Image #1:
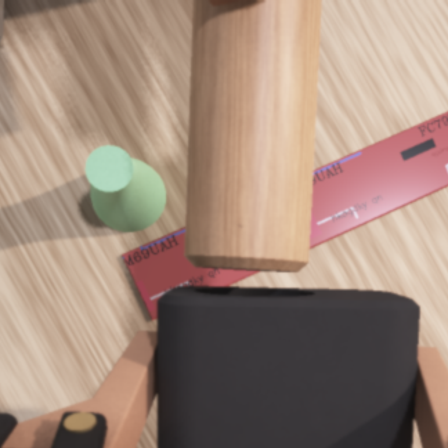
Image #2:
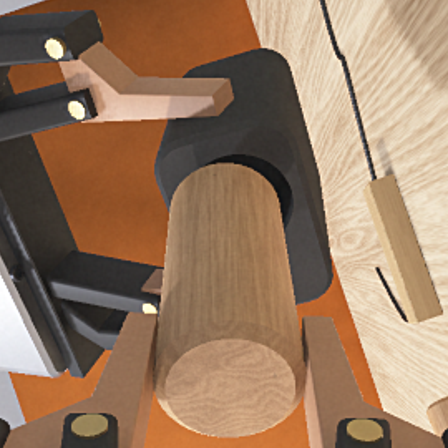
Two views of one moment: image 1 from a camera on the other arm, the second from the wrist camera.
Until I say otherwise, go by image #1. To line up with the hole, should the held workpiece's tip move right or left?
right
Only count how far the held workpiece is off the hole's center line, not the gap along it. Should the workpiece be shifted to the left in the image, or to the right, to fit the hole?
It should be shifted to the right.
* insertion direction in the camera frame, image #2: [0.02, -0.54, 0.84]
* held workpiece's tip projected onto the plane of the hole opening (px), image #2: (226,200)
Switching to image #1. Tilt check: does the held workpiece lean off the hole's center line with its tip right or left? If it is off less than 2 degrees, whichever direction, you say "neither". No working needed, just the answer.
neither
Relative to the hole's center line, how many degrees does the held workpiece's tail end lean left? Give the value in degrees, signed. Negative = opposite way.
-1.5
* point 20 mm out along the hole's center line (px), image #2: (236,248)
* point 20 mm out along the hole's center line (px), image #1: (256,191)
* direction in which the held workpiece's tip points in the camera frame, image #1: [-0.05, 1.00, 0.08]
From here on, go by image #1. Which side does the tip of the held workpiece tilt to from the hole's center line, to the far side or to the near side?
near side
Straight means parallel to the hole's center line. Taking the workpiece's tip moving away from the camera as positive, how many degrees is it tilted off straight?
-3.3°
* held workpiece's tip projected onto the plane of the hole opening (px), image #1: (246,292)
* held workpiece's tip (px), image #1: (246,269)
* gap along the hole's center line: 4.5 mm
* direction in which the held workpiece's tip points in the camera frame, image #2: [-0.04, -0.55, 0.83]
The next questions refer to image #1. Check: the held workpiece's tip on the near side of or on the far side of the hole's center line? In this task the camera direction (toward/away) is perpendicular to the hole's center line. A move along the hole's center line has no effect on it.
near side
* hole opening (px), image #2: (239,204)
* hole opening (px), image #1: (254,291)
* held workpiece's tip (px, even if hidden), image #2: (225,209)
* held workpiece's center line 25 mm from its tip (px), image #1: (252,141)
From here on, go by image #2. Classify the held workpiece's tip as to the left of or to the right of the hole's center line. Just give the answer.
left
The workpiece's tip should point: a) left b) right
b
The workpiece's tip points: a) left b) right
a
